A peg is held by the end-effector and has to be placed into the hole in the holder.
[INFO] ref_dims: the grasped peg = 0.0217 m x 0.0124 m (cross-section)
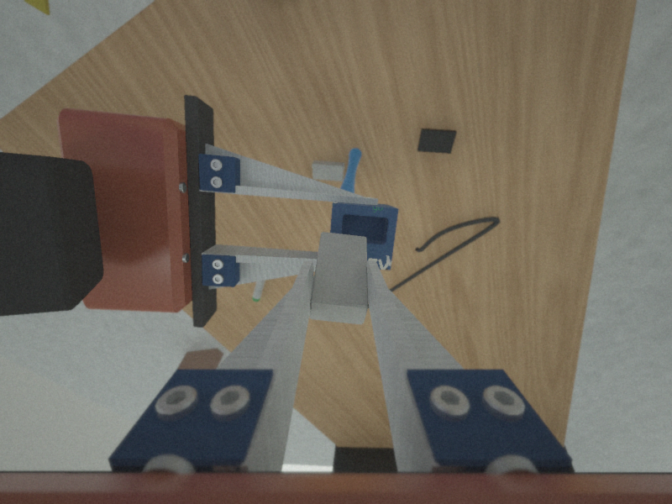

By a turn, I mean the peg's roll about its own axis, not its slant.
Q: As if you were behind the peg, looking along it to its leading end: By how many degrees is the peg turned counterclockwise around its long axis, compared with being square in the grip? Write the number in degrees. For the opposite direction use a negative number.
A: -6
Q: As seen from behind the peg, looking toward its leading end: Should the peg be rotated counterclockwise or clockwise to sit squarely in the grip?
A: counterclockwise
